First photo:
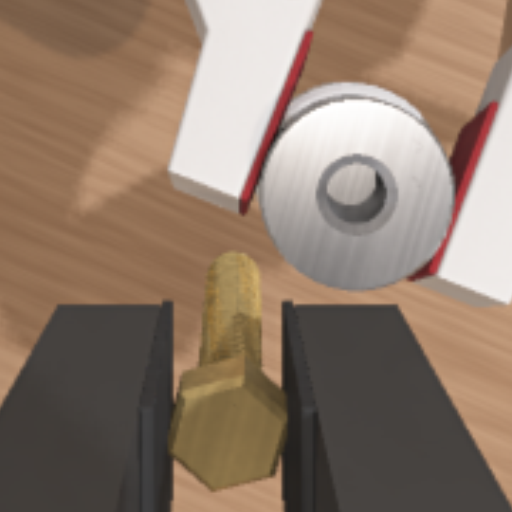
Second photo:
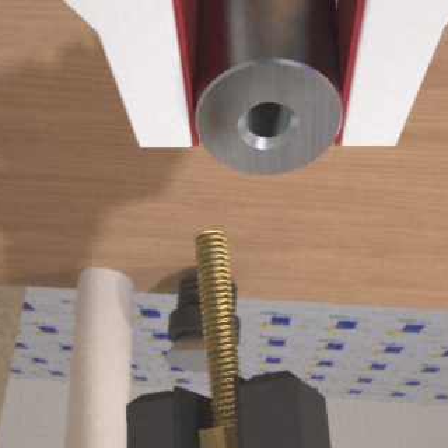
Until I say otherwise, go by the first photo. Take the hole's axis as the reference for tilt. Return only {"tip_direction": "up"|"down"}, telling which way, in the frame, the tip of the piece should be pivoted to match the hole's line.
{"tip_direction": "down"}

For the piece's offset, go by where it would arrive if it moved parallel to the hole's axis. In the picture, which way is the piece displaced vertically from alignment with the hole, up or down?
Down

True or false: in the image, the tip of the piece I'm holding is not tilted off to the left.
False

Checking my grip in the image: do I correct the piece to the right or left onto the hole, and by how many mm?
Right, 13.9 mm
